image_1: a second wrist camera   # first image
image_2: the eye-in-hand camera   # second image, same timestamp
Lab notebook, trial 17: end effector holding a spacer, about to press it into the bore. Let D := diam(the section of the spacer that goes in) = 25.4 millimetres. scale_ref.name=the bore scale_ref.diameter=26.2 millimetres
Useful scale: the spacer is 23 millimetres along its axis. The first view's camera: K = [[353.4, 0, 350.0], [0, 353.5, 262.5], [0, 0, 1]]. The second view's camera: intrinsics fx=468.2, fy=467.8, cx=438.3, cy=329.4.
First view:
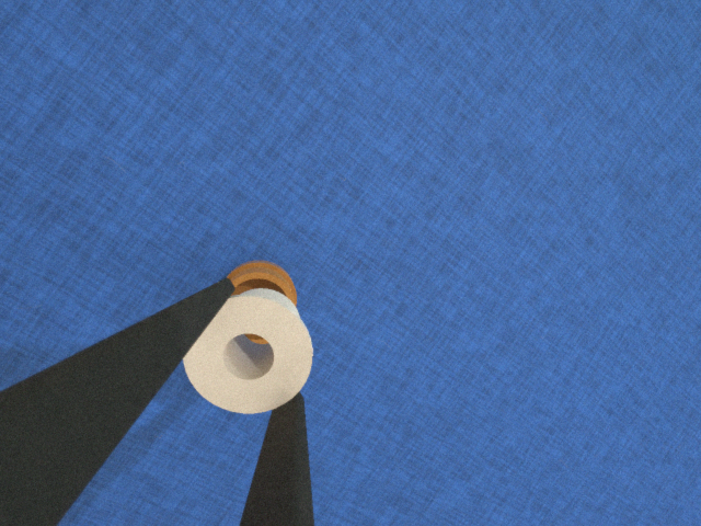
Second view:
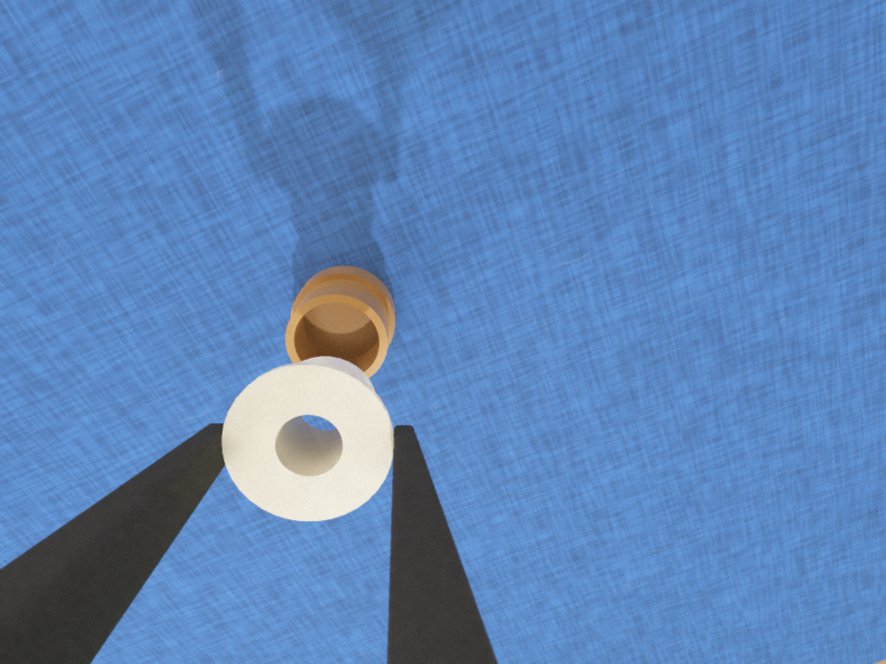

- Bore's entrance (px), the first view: (257, 309)
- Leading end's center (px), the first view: (262, 325)
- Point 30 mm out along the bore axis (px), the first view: (255, 331)
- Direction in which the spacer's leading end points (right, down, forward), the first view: [-0.08, -0.21, 0.98]
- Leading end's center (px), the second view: (326, 405)
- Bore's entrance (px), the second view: (337, 342)
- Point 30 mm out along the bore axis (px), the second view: (321, 389)
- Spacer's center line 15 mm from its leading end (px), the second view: (315, 430)
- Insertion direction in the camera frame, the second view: [-0.07, -0.37, 0.93]
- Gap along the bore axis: 32.0 mm
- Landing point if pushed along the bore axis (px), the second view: (341, 352)
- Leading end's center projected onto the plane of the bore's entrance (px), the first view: (263, 302)
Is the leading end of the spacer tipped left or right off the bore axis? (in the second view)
Right
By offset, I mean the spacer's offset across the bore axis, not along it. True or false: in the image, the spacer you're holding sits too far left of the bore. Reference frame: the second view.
False
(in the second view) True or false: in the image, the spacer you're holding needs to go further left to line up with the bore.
True
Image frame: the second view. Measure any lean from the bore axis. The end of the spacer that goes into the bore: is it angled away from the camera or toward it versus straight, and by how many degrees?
Away from the camera, 9°
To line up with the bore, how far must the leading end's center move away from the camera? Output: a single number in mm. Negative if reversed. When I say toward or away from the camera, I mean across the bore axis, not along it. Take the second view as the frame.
-2.9
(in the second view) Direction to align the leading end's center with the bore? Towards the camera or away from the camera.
Towards
